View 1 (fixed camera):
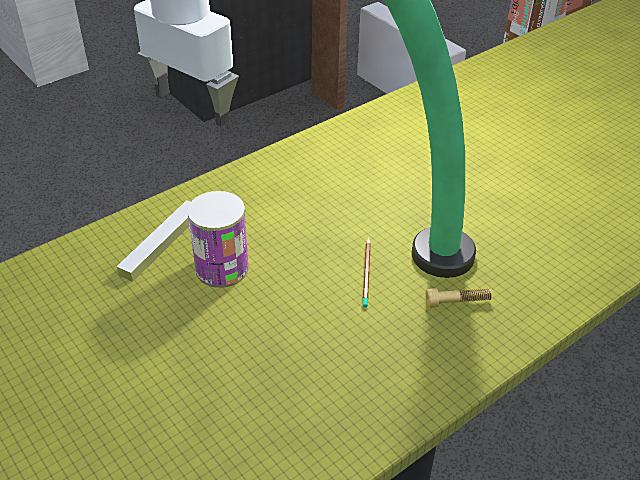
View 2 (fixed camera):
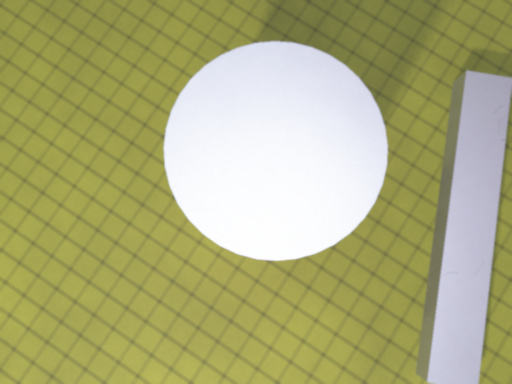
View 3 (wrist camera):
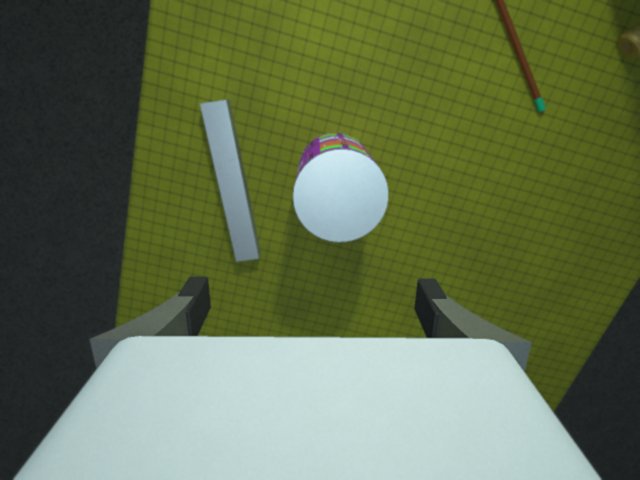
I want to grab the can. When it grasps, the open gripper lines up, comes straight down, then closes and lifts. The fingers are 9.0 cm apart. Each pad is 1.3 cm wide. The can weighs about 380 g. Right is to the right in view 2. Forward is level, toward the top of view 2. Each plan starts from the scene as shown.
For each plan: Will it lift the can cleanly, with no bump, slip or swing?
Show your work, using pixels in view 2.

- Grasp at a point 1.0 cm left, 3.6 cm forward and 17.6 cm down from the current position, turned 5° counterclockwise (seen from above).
Open fingertips: (190, 60) and (411, 109)
Their height above the table: 8.2 cm
Way in: clear.
The fingers overlap it by 2.8 cm from their tips.
They meet a corner or a slope.
That's too steep for friction to hold.
Answer: No

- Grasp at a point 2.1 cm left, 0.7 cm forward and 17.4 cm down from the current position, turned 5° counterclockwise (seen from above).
Open fingertips: (158, 129) and (386, 181)
Their height above the table: 8.4 cm
Way in: clear.
The fingers overlap it by 2.6 cm from their tips.
Width at the pads: 7.3 cm
Once gripped, the pads press on it head-on.
Weight: about 380 g
Center of mass: (271, 175), 0.3 cm horizontally from the middle of where it's gripped
The pads can hold that.
Answer: Yes
